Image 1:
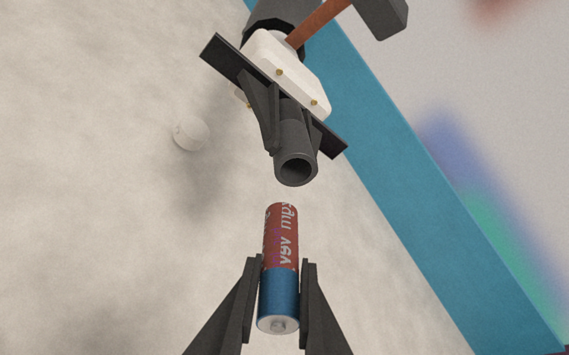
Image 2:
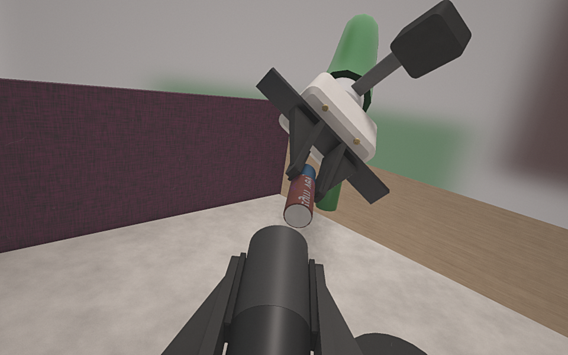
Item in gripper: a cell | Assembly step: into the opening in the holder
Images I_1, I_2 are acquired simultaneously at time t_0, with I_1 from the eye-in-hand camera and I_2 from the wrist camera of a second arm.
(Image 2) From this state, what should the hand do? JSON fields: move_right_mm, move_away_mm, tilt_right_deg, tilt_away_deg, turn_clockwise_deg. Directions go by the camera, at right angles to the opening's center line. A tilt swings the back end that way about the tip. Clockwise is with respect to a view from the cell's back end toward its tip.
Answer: {"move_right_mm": -7.5, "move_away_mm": -6.6, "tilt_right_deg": -4, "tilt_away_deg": -4, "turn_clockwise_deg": 0}
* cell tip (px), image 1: (281, 213)
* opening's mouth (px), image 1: (295, 171)
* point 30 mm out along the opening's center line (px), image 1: (303, 212)
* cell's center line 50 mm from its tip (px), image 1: (278, 325)
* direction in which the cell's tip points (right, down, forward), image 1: [0.02, -0.62, 0.78]
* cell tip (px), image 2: (297, 216)
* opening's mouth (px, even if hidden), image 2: (278, 247)
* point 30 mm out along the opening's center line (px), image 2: (282, 204)
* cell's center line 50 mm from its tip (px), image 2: (304, 173)
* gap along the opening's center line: 30.5 mm
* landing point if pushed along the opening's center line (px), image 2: (296, 261)
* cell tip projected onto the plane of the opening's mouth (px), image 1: (276, 171)

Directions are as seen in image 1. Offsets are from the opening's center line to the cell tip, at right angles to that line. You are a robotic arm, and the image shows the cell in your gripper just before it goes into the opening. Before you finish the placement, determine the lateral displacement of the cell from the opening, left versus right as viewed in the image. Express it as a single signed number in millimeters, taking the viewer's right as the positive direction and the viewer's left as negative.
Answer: -9.8 mm

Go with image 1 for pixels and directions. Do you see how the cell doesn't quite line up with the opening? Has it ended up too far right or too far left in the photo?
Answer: It's ended up too far left.
